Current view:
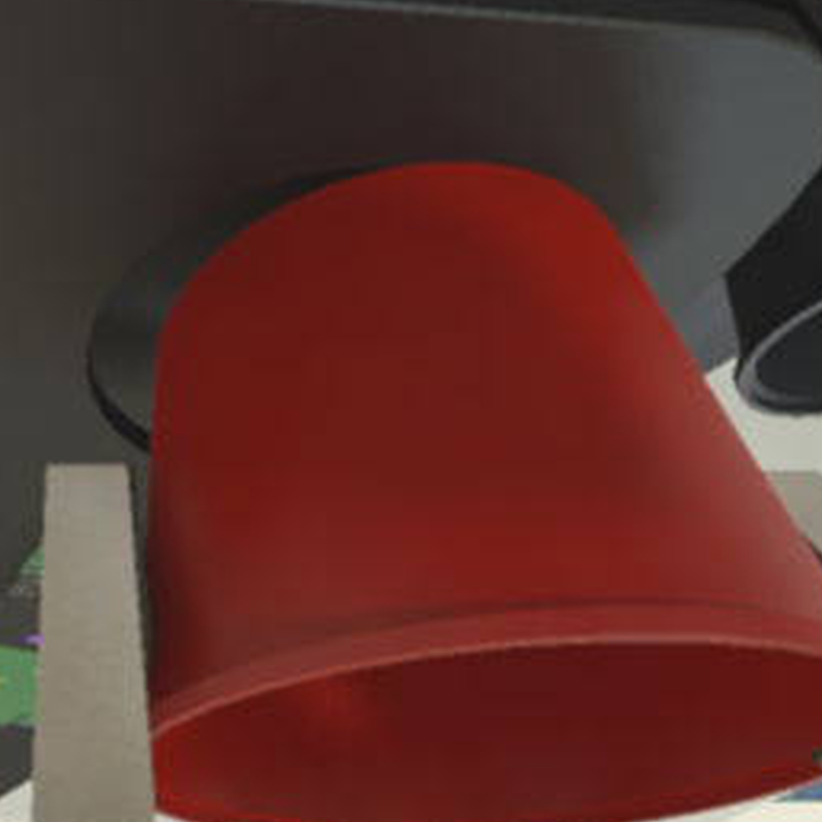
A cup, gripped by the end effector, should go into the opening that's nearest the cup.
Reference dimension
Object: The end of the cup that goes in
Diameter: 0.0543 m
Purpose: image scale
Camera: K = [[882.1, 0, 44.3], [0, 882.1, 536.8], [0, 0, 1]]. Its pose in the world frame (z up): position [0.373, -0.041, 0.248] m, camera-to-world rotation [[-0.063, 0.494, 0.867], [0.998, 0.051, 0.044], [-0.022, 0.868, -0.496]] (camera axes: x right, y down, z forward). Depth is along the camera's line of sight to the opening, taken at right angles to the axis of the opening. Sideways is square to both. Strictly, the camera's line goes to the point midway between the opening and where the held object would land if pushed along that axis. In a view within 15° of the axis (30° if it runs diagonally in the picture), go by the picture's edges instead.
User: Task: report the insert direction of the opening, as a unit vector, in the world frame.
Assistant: [0.00, 0.00, -1.00]
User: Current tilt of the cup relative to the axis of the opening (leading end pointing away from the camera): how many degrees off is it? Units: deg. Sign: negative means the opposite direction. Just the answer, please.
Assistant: 0
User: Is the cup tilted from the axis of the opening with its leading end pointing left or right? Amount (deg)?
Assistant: 0 degrees
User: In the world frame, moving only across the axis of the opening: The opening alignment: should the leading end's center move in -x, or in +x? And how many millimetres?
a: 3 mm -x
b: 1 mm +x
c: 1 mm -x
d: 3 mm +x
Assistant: d
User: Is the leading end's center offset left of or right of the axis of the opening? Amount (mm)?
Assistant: right, 8 mm
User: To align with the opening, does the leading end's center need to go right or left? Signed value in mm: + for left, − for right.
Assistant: 8
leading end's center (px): x=373, y=350
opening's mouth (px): x=309, y=359
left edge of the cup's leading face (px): x=164, y=399
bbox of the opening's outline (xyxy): [86, 167, 557, 482]
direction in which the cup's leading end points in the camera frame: [0.02, -0.87, 0.50]
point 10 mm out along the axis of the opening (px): x=319, y=422
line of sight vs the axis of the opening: 50 degrees
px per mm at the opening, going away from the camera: 5.0
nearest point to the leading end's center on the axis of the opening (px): x=309, y=360
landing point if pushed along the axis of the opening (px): x=373, y=348
